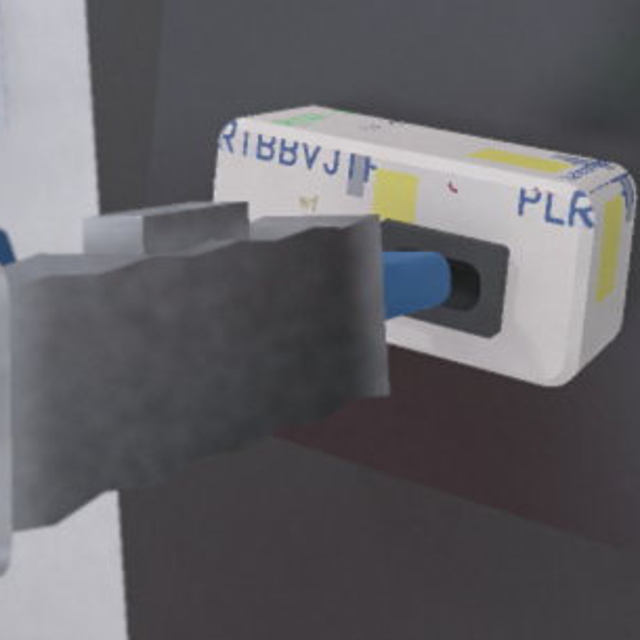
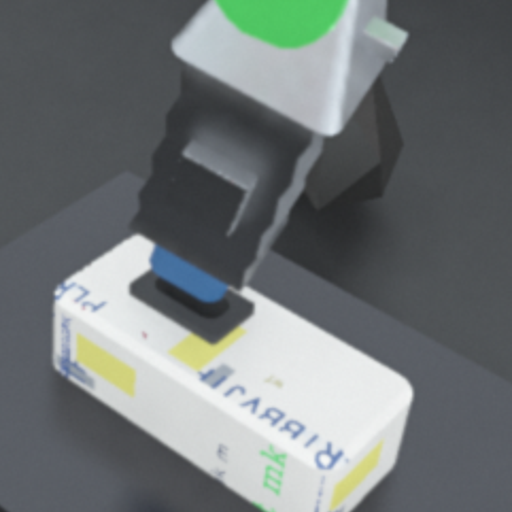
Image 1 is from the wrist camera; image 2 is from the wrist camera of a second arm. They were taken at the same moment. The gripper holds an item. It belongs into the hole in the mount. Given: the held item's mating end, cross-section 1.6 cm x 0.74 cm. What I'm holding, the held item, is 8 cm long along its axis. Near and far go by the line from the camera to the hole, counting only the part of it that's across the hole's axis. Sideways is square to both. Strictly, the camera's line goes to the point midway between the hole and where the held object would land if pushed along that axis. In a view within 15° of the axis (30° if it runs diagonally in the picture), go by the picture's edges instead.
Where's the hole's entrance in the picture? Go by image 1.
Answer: (433, 279)
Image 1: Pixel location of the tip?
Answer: (412, 276)
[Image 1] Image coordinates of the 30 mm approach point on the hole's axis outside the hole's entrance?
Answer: (300, 349)
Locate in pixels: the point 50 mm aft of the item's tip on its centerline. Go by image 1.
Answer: (37, 375)
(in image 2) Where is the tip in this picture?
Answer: (187, 275)
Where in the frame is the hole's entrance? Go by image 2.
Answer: (191, 294)
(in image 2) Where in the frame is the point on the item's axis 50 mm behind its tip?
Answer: (264, 90)
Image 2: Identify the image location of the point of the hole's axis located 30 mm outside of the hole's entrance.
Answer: (204, 171)
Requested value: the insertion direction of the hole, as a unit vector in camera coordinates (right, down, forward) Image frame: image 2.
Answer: [-0.06, 0.79, 0.61]
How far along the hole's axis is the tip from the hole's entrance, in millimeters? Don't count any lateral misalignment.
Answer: 6.1 mm
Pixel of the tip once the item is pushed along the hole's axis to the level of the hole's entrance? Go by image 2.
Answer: (184, 299)
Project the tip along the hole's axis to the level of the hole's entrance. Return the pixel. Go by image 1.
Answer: (435, 265)
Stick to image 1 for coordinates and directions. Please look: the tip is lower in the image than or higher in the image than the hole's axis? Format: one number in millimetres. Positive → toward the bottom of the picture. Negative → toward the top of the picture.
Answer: -1.8
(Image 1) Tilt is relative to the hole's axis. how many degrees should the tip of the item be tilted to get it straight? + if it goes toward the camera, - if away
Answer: -11.4°
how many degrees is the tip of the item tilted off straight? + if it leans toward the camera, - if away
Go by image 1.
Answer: +11.4°
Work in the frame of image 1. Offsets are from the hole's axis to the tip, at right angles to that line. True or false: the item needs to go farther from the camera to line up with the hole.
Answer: True
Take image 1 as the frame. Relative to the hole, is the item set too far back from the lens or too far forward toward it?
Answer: Too far forward toward the lens, 1.3 mm.
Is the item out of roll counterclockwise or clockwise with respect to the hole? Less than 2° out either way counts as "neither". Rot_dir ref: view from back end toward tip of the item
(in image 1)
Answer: counterclockwise
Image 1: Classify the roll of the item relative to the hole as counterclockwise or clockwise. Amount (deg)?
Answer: counterclockwise, 14.3°
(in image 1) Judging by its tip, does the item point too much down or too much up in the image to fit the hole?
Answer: down
